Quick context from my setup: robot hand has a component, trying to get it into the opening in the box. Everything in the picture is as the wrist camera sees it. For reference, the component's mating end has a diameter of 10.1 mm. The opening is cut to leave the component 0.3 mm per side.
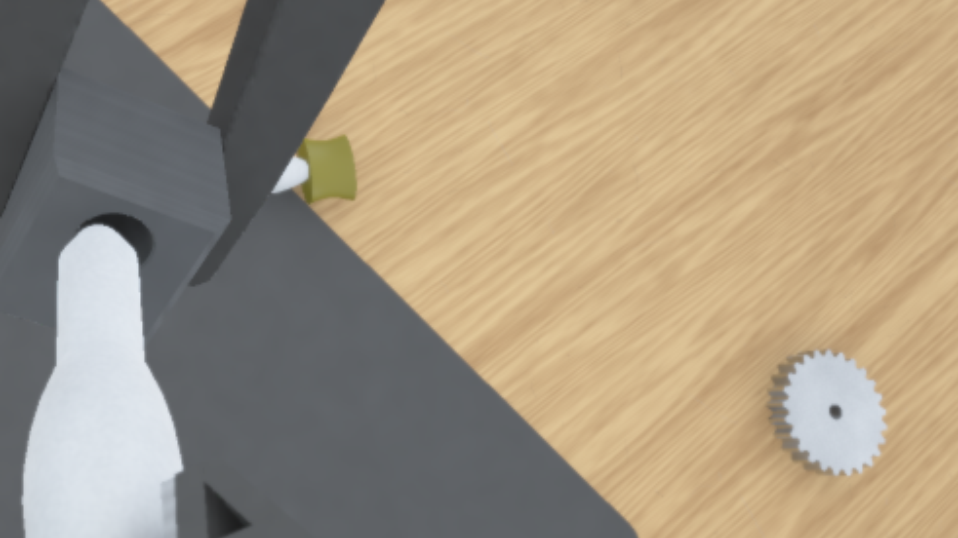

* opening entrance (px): (113, 245)
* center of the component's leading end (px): (97, 242)
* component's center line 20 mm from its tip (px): (100, 355)
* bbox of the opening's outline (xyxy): [73, 214, 152, 275]
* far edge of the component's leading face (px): (97, 259)
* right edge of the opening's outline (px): (153, 245)
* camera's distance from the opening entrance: 16.0 cm
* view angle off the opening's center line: 41°
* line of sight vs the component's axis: 40°
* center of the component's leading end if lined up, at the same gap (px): (113, 261)
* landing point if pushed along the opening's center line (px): (97, 226)
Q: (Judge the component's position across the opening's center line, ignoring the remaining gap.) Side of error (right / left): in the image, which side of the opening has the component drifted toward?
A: Left
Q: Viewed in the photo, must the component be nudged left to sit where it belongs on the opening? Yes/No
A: No
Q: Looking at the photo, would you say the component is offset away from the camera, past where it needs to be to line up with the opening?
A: No
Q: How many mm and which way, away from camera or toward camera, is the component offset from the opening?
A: 3.3 mm toward the camera.
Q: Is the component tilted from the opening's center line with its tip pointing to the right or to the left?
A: left
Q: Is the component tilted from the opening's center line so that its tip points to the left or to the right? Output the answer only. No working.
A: left
